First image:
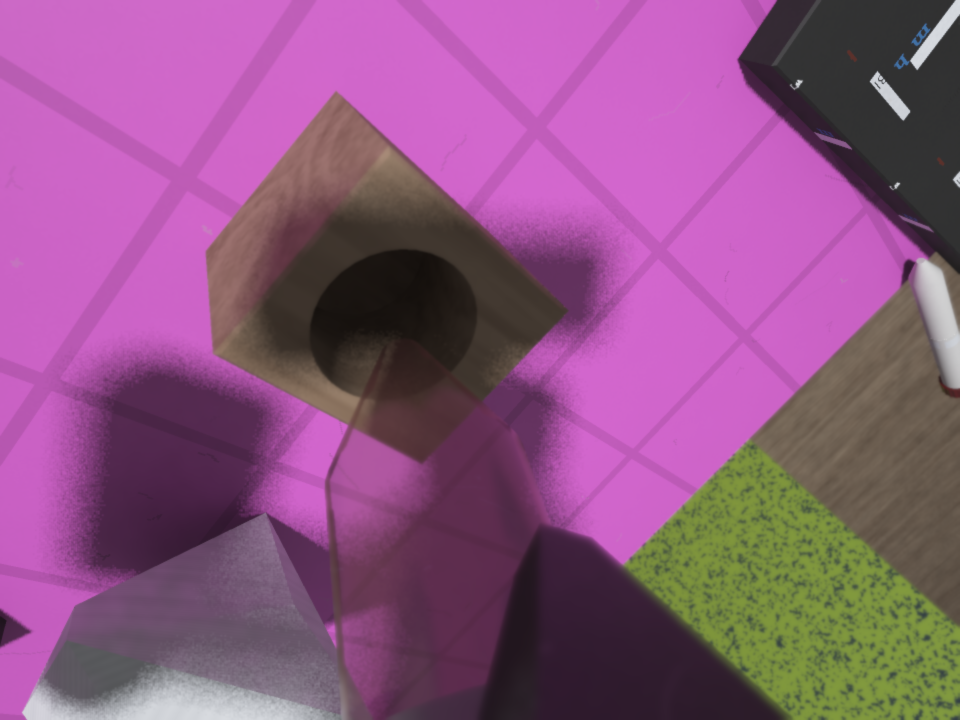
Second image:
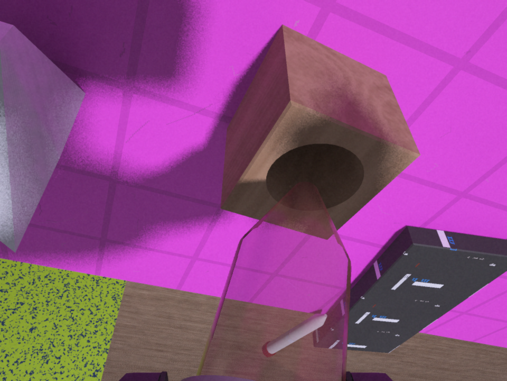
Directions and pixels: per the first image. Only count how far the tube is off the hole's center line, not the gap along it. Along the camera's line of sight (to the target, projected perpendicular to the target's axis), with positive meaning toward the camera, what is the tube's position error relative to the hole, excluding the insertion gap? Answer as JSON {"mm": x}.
{"mm": -2.4}
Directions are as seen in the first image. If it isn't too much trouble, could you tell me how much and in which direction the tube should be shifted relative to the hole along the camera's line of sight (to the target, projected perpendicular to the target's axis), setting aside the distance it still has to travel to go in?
2.4 mm toward the camera
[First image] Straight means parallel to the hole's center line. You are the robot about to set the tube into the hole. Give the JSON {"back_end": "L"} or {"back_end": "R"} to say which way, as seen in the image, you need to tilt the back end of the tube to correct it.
{"back_end": "R"}
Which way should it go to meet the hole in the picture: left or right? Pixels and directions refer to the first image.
Right
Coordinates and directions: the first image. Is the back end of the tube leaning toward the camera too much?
No
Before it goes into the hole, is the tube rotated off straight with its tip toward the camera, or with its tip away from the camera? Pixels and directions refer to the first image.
It's rotated with its tip toward the camera.
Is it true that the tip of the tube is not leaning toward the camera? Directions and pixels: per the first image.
No
